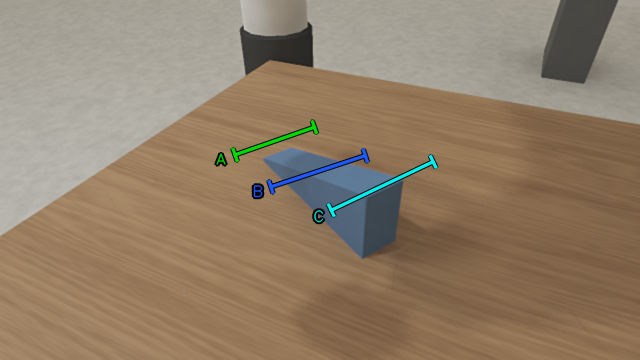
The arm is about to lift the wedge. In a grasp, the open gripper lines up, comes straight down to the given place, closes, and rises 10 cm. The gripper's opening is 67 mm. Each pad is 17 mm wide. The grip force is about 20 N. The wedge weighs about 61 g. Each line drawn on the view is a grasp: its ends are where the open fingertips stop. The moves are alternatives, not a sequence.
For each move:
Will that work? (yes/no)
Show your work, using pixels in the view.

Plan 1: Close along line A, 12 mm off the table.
Open fingertips: (235, 154) and (314, 127)
Way in: clear.
Between the pads: nothing. They close 7 mm short of it.
Answer: no

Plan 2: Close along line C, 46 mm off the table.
Open fingertips: (331, 210) and (433, 161)
Way in: clear.
Between the pads: nothing. They close 2 mm short of it.
Answer: no
